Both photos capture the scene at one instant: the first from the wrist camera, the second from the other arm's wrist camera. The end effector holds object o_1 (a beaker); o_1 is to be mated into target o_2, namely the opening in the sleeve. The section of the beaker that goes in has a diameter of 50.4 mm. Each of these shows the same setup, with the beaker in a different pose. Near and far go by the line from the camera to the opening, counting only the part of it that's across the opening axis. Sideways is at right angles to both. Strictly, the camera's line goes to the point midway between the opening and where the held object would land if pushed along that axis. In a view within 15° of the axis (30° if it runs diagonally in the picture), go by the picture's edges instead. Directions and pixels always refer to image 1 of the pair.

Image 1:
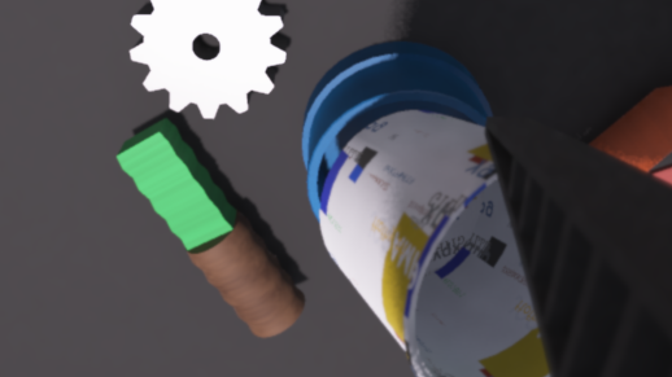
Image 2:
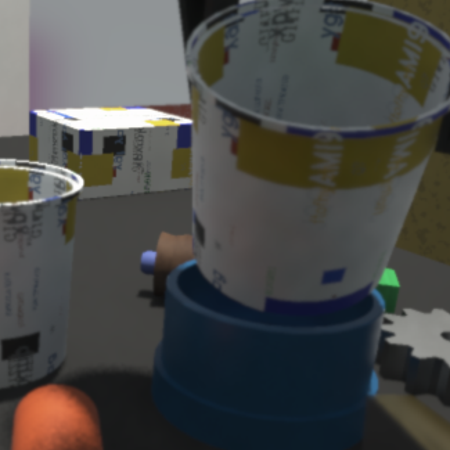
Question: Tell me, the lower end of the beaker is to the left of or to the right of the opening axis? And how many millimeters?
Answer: 1.3 mm left
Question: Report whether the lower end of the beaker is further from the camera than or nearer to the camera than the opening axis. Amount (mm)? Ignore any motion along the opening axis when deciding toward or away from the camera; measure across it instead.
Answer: 2.0 mm nearer
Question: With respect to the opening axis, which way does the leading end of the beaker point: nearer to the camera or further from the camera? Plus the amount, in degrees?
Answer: 8° further
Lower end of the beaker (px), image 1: x=407, y=202
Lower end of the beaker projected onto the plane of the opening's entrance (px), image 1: x=403, y=179

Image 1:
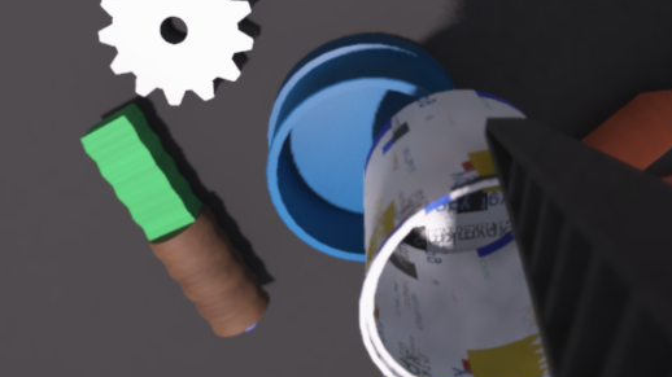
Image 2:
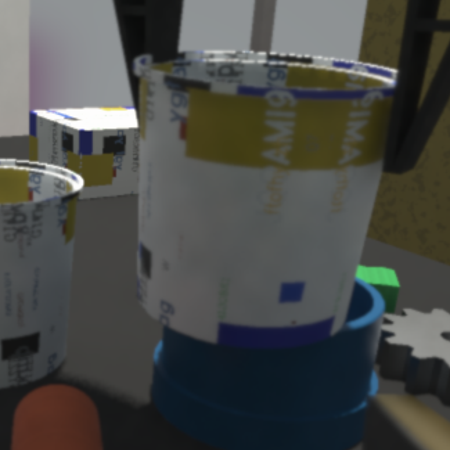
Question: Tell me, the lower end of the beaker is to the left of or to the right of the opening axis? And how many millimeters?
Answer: 22.5 mm right
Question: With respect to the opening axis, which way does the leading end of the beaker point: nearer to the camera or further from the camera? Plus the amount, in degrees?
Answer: 1° further
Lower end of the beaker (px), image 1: x=456, y=177
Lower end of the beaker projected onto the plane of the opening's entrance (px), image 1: x=453, y=171

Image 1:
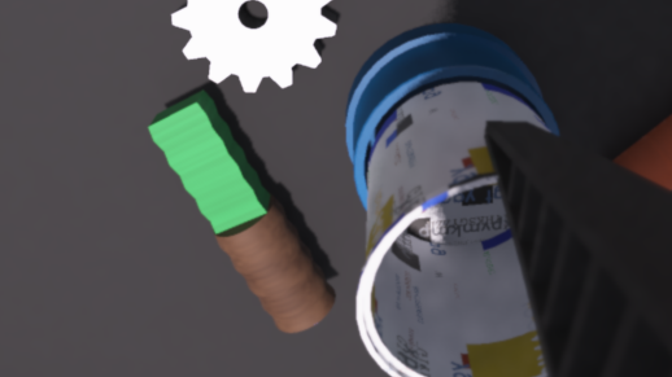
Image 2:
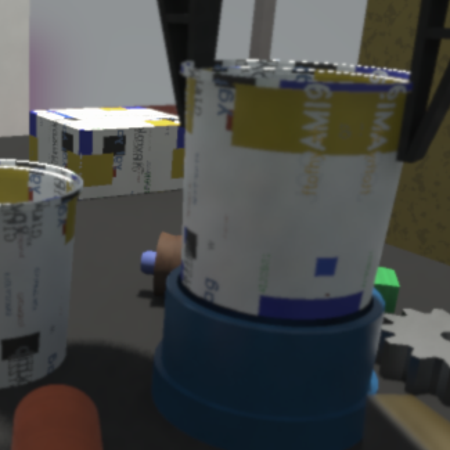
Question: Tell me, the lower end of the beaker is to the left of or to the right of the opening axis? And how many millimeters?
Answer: 0.0 mm
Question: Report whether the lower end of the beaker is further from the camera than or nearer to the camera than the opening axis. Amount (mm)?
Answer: 0.0 mm
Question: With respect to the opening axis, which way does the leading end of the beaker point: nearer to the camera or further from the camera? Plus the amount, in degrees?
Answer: 0°
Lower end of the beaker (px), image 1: x=461, y=169
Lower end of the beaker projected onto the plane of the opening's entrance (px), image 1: x=460, y=166

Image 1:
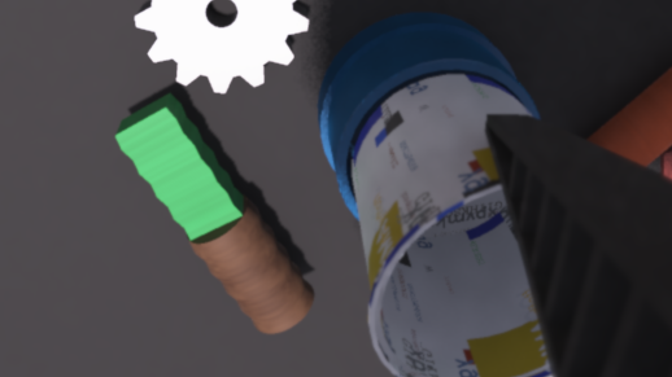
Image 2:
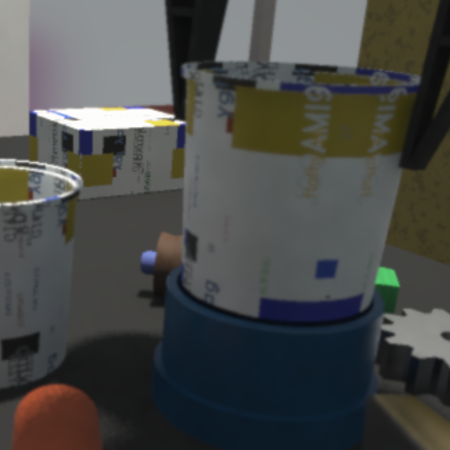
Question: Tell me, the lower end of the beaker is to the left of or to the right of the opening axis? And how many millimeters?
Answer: 0.3 mm right
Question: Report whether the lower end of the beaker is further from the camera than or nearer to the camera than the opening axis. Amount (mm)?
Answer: 0.1 mm nearer
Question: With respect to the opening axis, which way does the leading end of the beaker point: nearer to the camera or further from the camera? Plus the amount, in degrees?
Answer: 0°
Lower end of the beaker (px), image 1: x=445, y=161
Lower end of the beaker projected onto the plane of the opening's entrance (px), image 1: x=444, y=159

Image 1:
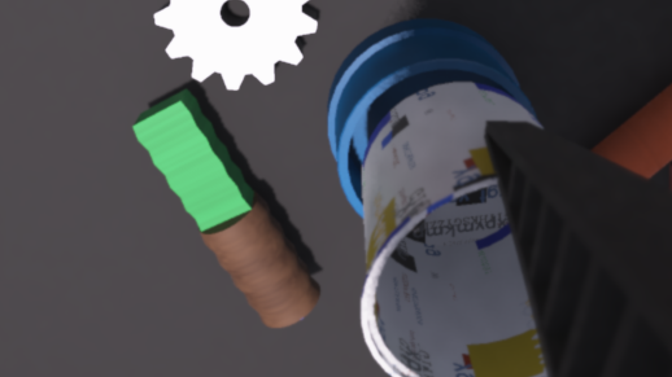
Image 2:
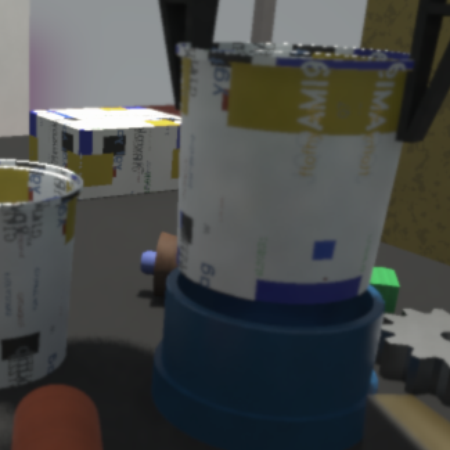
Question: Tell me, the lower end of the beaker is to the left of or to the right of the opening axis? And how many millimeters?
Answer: 2.1 mm right
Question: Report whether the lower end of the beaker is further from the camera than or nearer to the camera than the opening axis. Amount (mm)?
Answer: 1.2 mm further
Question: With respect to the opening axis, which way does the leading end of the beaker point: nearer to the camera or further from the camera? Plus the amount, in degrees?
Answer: 0°
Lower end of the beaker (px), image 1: x=455, y=169
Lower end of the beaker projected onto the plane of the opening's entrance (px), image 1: x=450, y=159

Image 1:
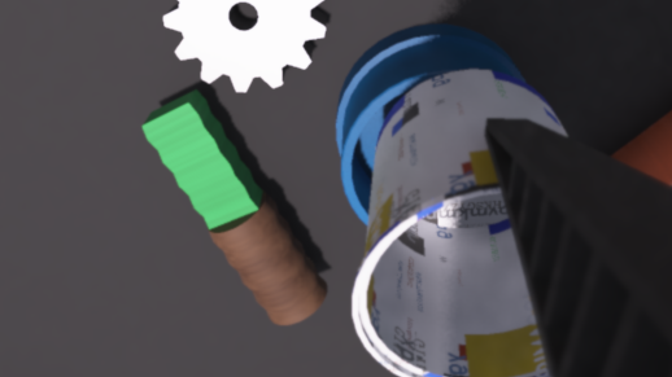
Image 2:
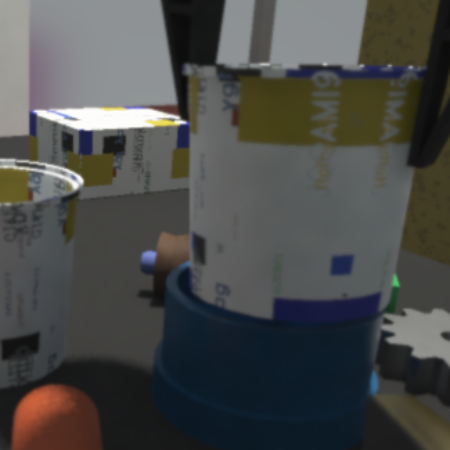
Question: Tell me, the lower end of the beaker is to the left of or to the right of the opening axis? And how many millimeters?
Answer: 7.1 mm right
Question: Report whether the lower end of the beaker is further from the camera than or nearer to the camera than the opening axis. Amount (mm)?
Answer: 4.2 mm nearer
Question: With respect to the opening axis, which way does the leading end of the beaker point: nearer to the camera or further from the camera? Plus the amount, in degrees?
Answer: 3° nearer
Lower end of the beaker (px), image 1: x=469, y=155
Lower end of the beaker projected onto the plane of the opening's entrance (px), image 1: x=468, y=149
